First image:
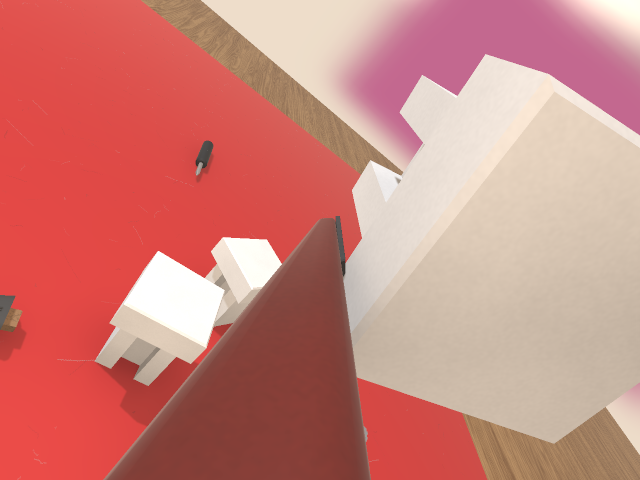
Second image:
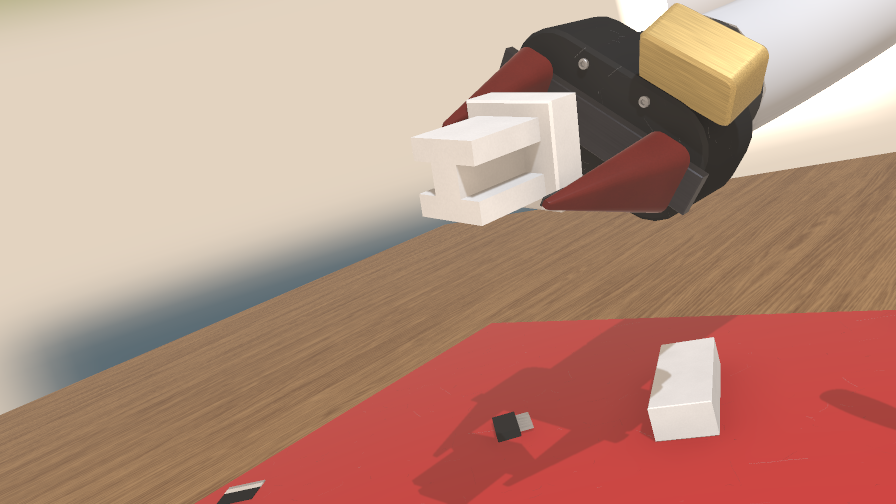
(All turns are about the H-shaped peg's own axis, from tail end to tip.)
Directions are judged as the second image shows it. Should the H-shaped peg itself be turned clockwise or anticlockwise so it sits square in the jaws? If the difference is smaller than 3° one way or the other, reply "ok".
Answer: clockwise
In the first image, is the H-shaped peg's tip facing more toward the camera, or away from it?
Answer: away
